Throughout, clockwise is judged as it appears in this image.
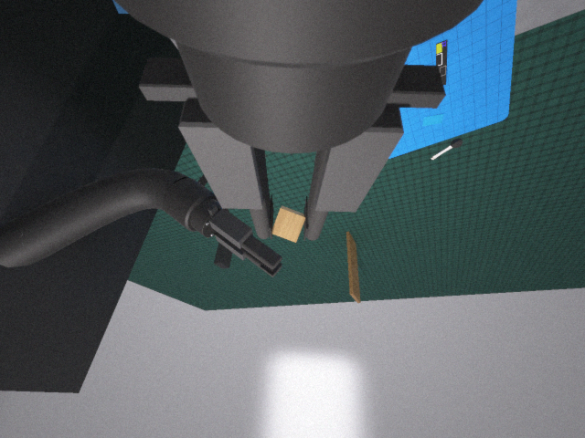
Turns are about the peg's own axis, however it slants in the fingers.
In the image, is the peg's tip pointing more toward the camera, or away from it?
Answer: away
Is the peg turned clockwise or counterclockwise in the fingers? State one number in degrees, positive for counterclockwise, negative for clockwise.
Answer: -19.2
